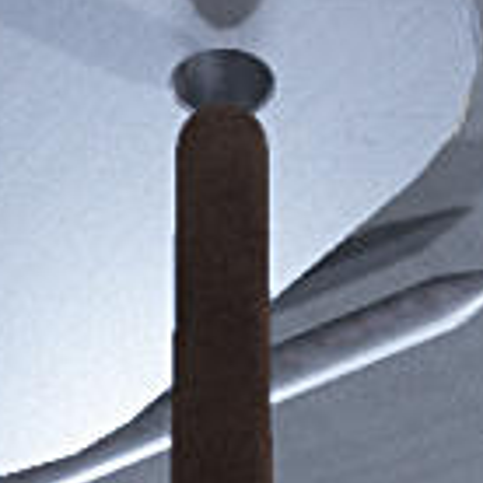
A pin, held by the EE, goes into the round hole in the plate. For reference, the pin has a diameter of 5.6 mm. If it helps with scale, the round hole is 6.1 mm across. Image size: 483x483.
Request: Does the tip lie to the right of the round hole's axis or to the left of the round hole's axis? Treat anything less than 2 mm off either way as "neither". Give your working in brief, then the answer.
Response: Tip at (222, 114), round hole at (222, 85)
Gap along the axis ≈ 2.3 mm
Pushed straight in, it lands at (222, 85)
Its miss has a component of 0.3 px left
Scale that way ≈ 16.39 px/mm
Offset = 0.3 / 16.39 = 0.0 mm
Final answer: neither

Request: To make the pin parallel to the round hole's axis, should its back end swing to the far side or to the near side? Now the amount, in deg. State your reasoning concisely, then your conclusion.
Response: Tip at (222, 114)
20 mm back along its center line: (221, 384)
If it were straight, that would be at (221, 384)
The difference has a component of 0.1 px to the far side
At about 10.46 px/mm, that's 0.1 / 10.46 = 0.0 mm
Its back end leans asin(0.0 / 20) = 0° that way
Final answer: 0°

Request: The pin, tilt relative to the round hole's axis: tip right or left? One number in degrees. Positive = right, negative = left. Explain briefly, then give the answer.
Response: Tip at (222, 114)
20 mm back along its center line: (221, 384)
If it were straight, that would be at (221, 384)
The difference has a component of 0.1 px left
At about 17.99 px/mm, that's 0.1 / 17.99 = 0.0 mm
Its back end leans asin(0.0 / 20) = 0° that way
Final answer: 0

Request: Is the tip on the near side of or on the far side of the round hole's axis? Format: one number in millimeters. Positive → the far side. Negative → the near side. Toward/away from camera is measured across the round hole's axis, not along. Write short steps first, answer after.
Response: Tip at (222, 114), round hole at (222, 85)
Gap along the axis ≈ 2.3 mm
Pushed straight in, it lands at (222, 85)
Its miss has a component of 0.6 px to the far side
Scale that way ≈ 11.0 px/mm
Offset = 0.6 / 11.0 = 0.1 mm
Final answer: 0.1

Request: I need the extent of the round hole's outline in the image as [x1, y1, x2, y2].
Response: [172, 51, 272, 118]

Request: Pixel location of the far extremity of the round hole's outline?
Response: (222, 118)

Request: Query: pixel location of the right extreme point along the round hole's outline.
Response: (272, 85)

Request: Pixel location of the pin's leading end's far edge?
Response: (222, 128)

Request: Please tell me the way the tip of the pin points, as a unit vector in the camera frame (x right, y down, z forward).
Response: [0.01, -0.78, 0.63]

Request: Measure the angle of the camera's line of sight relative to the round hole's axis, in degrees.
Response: 48°
